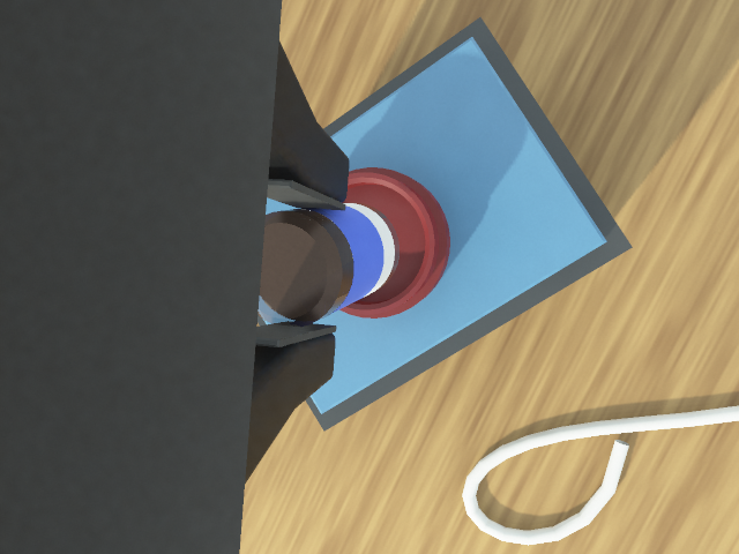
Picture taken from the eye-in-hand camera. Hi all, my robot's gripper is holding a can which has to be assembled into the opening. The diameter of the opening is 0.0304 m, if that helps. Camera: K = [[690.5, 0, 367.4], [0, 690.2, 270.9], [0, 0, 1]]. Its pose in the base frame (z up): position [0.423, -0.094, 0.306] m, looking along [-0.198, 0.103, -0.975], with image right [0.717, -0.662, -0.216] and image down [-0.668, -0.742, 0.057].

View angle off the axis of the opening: 13°
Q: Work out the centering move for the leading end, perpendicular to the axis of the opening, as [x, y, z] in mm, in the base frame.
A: [-0.7, 1.6, 0.0]
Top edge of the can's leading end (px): (356, 211)
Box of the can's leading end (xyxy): [323, 211, 393, 284]
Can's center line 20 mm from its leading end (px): (324, 258)
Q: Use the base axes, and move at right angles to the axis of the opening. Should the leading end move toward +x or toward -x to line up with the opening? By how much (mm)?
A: 0.7 mm -x
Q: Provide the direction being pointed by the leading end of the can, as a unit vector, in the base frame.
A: [0.13, -0.02, -0.99]
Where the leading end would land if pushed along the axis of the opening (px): (369, 247)
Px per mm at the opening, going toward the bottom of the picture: 4.0
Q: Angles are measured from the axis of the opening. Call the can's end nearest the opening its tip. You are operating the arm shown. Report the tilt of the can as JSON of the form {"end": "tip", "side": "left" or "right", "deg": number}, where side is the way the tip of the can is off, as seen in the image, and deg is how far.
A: {"end": "tip", "side": "right", "deg": 6}
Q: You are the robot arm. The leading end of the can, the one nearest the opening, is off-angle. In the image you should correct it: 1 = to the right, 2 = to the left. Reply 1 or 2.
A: 2
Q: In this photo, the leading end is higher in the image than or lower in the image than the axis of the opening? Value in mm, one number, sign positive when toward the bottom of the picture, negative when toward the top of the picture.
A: 0.7
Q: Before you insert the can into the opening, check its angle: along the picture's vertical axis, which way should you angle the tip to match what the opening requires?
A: Down
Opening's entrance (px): (363, 244)
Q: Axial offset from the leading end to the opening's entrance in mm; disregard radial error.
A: Can't tell exactly from nearly end-on: about 8 to 26 mm. A side view would help.
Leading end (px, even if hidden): (357, 248)
